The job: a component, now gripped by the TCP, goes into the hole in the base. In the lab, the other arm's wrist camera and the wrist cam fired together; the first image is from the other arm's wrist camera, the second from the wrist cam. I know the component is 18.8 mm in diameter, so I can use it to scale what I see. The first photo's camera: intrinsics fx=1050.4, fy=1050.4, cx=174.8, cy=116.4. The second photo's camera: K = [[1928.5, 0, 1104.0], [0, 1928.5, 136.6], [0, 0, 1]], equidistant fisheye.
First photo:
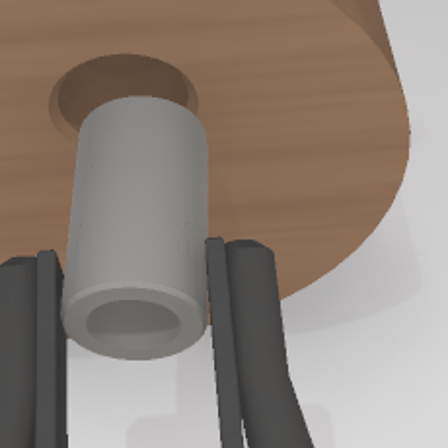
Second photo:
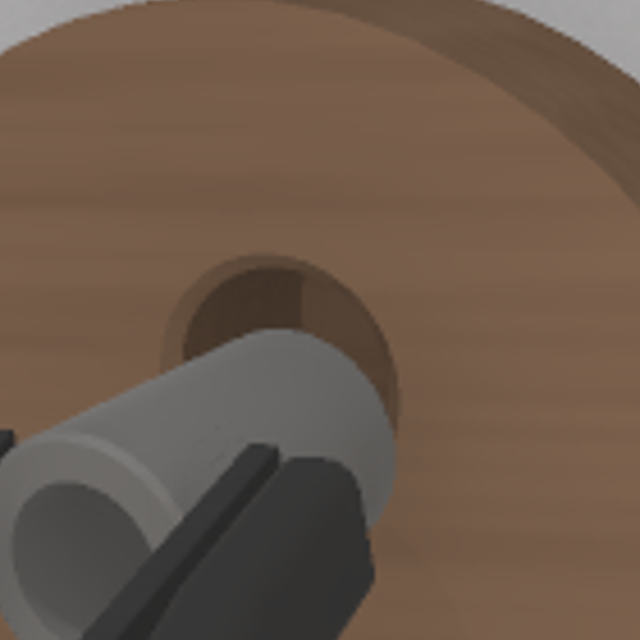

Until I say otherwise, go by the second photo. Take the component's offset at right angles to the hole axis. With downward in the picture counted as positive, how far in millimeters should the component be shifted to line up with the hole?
-3.8 mm
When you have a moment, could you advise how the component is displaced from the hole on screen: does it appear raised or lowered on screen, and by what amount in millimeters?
Lowered, 3.8 mm
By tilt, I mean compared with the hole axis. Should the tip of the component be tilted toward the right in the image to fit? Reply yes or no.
no
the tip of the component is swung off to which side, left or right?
right
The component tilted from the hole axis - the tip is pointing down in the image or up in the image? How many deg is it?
0°
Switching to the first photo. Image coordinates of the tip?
[143, 139]
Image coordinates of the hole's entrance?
[123, 107]
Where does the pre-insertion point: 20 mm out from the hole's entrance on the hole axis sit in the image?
[126, 217]
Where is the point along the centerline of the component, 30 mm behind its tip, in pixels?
[133, 316]
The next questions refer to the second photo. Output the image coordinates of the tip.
[292, 442]
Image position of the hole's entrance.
[276, 386]
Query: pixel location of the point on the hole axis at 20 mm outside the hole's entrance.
[169, 455]
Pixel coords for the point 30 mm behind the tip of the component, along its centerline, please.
[94, 563]
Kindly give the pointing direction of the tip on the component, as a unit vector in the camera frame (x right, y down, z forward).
[0.07, -0.13, 0.99]
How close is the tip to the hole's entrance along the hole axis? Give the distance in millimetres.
3.2 mm
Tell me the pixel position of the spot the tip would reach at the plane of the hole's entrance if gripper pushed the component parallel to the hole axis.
[307, 431]
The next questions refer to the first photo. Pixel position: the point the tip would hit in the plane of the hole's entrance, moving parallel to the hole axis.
[142, 123]
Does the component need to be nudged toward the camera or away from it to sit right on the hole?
Toward it
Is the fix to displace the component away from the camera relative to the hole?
No
